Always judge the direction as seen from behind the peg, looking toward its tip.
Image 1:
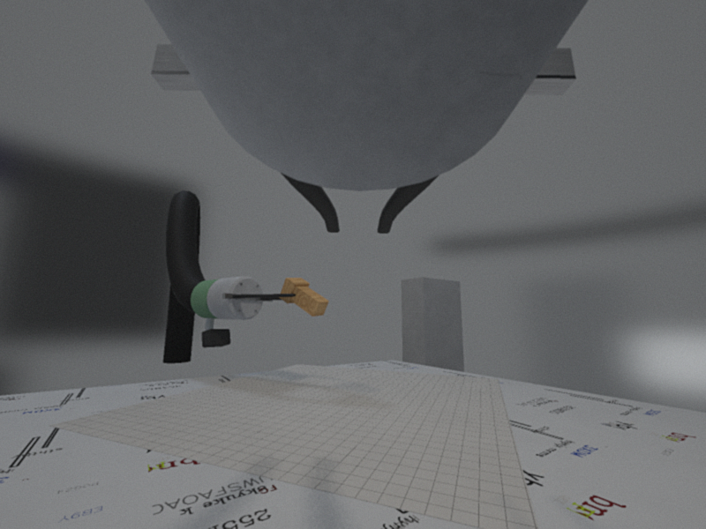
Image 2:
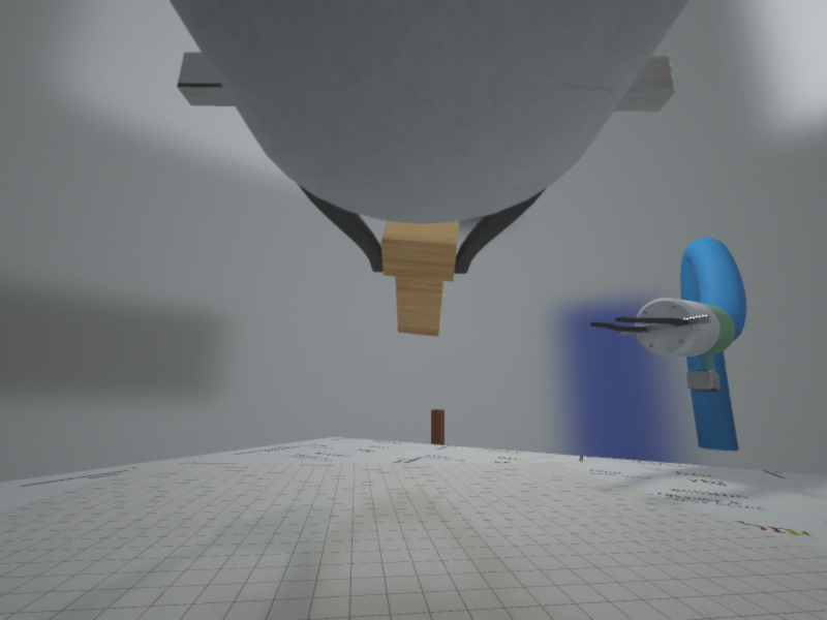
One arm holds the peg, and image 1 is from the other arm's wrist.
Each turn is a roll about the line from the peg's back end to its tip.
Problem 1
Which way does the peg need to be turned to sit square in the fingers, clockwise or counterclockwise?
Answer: counterclockwise
